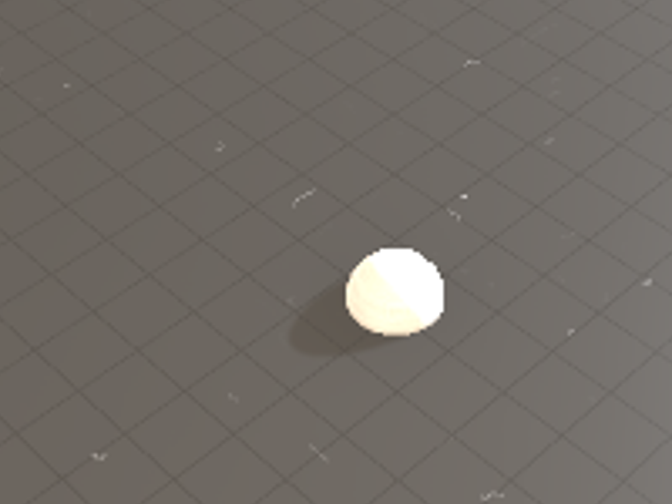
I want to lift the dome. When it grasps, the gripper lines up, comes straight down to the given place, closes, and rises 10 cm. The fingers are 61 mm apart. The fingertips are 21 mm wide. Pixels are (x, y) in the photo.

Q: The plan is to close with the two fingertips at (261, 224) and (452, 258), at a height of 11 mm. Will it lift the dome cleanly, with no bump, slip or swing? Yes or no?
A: No
